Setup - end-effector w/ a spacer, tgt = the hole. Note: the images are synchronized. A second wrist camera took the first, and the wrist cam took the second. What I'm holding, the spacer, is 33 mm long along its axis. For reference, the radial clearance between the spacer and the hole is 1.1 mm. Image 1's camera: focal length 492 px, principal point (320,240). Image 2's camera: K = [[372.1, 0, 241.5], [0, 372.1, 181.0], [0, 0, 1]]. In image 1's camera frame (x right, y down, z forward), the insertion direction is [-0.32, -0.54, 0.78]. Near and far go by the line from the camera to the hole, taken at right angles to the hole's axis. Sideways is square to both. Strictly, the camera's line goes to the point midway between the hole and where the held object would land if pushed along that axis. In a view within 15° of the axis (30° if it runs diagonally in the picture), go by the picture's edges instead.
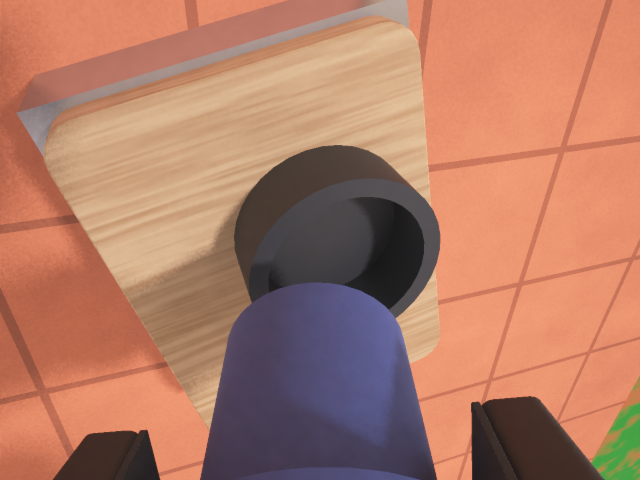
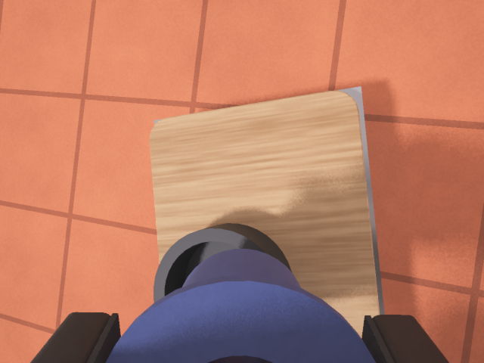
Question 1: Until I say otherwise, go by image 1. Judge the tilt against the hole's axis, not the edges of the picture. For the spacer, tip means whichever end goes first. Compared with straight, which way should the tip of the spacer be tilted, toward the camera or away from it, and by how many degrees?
Toward the camera, 9°

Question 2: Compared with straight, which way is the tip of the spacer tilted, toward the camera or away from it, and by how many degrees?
Away from the camera, 9°

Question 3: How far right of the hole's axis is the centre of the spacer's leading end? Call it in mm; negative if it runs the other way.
-11.0

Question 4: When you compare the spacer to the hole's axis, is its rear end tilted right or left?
Left

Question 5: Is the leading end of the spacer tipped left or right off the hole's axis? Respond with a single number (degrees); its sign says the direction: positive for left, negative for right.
-15

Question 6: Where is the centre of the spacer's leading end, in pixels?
(315,353)

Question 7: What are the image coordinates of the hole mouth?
(349,270)

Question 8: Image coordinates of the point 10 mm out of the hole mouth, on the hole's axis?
(372,307)

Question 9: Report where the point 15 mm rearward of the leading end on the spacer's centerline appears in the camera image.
(317,440)

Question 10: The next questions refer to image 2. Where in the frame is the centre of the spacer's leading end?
(241,311)

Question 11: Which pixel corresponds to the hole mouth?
(215,298)

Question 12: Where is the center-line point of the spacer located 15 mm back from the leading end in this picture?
(241,349)

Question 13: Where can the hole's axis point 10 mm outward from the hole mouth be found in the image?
(199,312)

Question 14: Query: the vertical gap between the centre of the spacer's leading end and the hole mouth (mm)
13.2 mm

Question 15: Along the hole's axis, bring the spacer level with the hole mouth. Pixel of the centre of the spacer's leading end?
(257,293)

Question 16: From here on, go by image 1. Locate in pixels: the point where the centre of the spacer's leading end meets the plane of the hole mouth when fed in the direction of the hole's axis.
(291,298)

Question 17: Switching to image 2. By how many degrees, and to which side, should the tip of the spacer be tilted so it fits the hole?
17° to the right

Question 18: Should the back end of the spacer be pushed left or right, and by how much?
Left, 17°

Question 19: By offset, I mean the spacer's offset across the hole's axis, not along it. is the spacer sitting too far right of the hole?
yes

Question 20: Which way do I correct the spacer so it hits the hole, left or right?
left

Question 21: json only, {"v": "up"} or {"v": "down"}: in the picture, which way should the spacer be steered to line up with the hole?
{"v": "down"}

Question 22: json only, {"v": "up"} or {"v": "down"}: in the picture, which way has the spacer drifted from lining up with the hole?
{"v": "up"}
